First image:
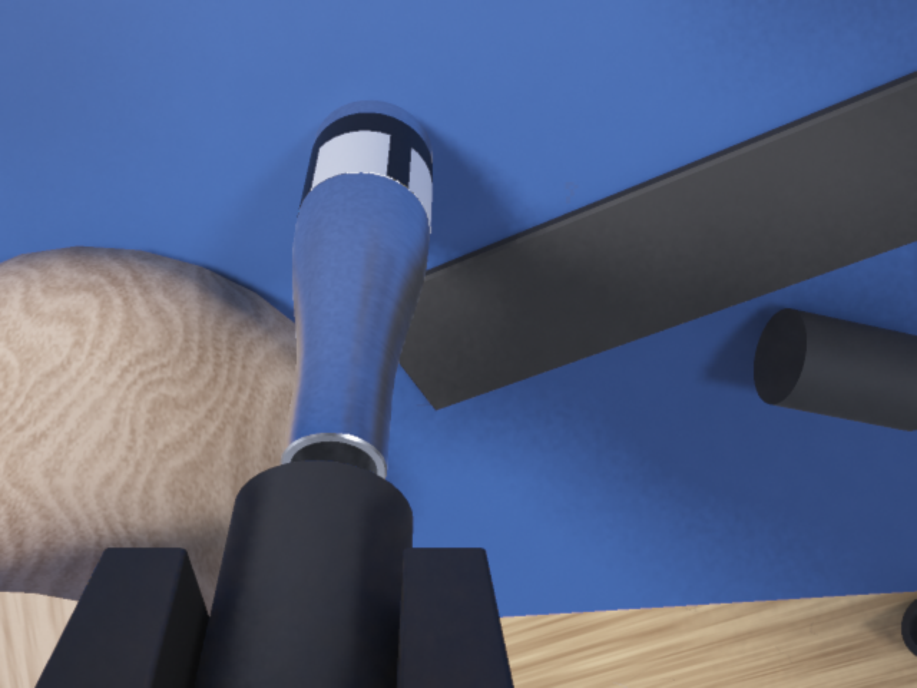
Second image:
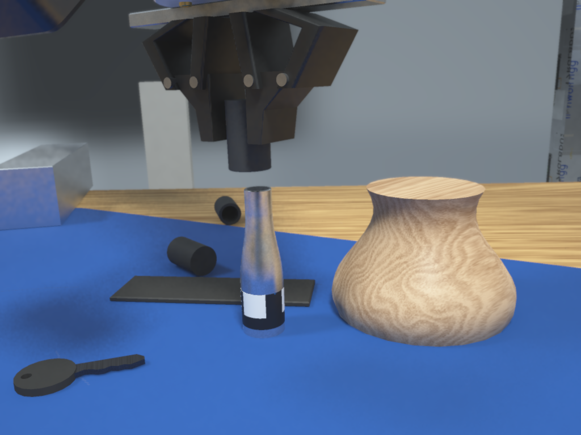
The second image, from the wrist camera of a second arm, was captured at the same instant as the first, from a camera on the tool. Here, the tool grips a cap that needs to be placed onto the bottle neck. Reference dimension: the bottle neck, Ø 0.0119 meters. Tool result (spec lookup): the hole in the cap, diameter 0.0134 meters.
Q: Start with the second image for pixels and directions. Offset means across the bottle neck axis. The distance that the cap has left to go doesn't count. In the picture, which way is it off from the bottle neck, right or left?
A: left
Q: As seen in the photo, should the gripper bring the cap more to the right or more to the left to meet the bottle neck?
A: It should bring it more to the right.
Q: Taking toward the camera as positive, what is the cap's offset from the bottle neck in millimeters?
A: 3.0 mm
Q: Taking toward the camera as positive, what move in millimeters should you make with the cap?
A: -3.0 mm
